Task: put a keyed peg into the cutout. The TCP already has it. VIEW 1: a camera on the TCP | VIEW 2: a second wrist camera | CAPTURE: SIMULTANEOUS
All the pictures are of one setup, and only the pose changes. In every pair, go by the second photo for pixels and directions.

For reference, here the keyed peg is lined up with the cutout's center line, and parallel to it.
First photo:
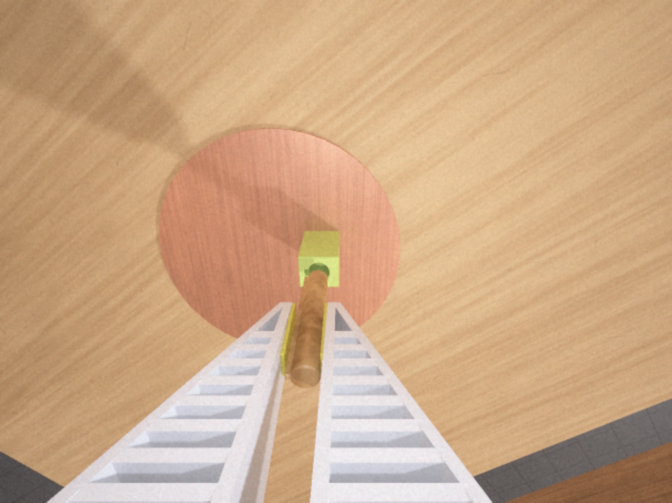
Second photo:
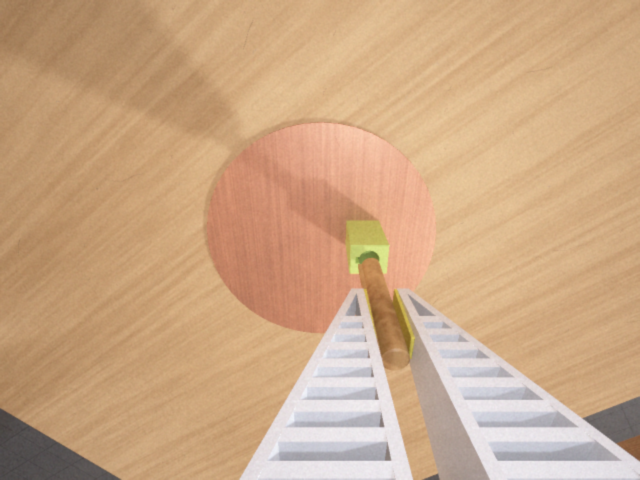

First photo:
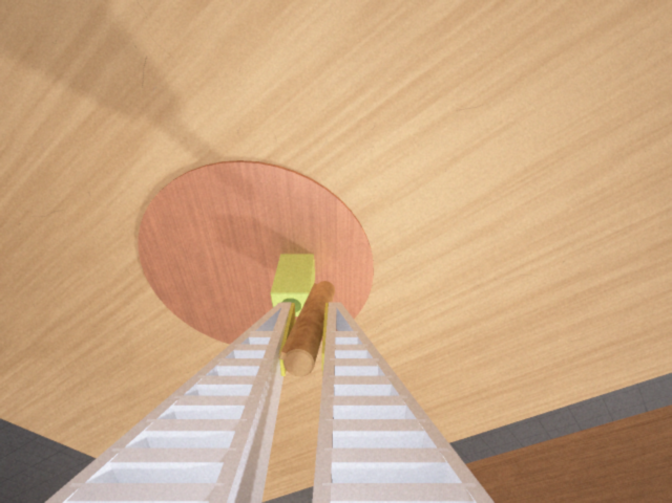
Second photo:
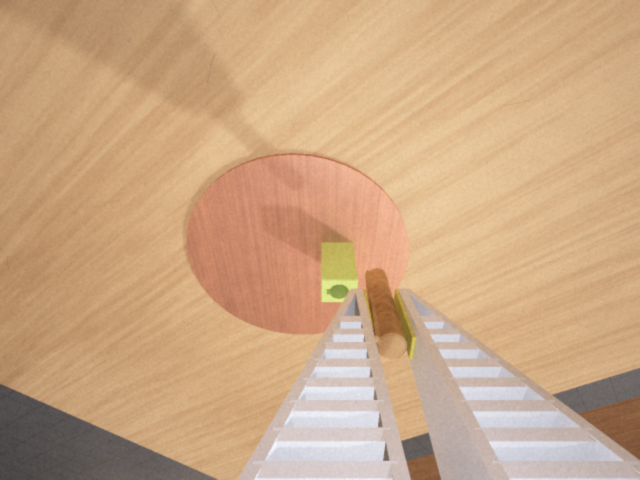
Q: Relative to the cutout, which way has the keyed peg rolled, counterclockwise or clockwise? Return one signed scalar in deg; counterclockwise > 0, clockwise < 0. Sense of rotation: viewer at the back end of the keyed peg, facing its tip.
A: -23.2
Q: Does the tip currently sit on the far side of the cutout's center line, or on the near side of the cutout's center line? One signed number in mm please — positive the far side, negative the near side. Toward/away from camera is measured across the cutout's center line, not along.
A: -10.0
